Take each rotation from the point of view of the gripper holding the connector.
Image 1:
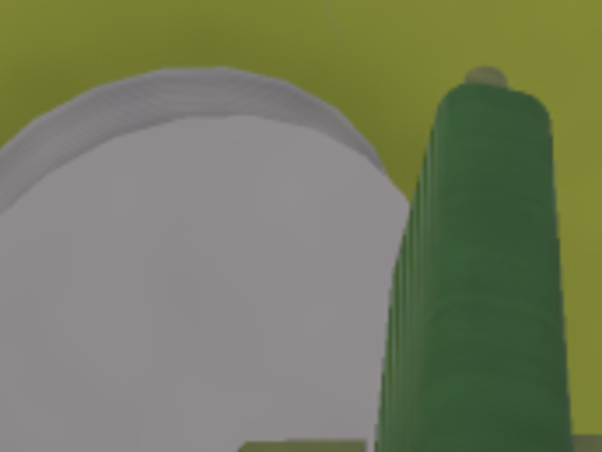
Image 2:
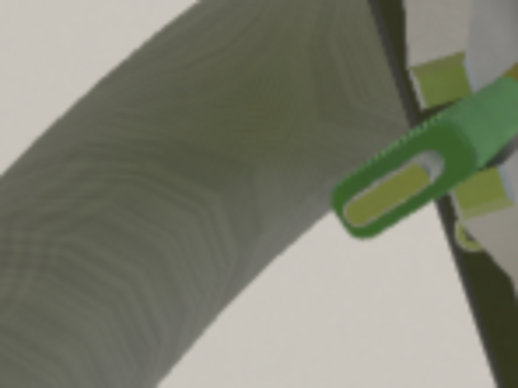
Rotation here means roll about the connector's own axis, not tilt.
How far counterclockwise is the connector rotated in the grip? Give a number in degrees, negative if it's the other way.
-15
